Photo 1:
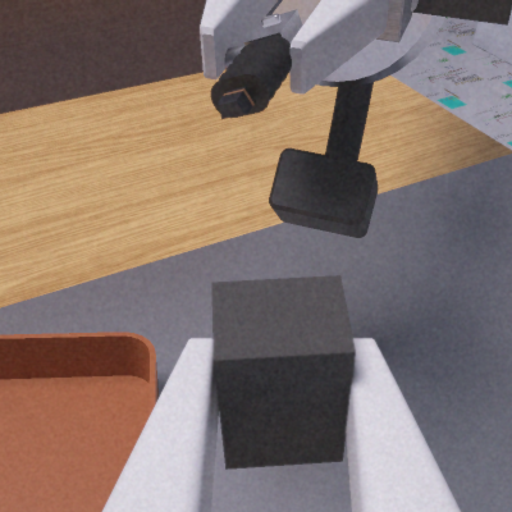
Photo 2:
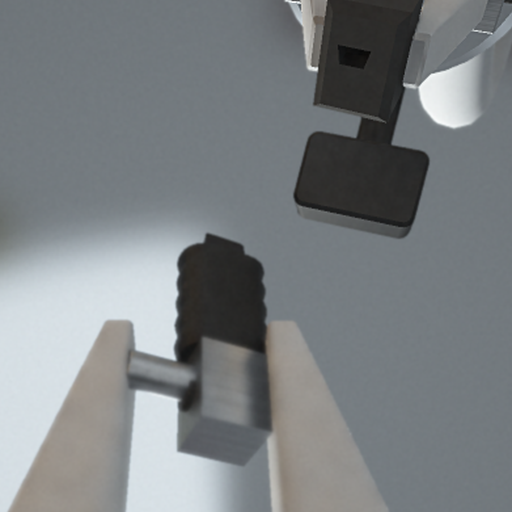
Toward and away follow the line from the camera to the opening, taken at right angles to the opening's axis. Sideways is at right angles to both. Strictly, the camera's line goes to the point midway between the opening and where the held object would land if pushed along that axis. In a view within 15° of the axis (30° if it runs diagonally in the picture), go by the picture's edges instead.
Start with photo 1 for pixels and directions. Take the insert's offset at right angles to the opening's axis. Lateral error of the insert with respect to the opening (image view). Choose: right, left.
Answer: Left
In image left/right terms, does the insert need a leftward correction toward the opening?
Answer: No
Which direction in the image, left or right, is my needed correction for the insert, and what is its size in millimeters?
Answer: Right, 3.5 mm
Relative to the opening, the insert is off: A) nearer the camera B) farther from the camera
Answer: A
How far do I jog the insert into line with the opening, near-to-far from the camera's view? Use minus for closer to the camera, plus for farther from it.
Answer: +1.4 mm
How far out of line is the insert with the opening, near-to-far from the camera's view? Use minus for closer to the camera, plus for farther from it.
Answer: -1.4 mm
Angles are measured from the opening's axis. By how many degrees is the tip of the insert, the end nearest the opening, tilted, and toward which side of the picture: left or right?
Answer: 23° to the left
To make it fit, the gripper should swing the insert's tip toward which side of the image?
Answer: Right
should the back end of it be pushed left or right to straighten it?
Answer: left
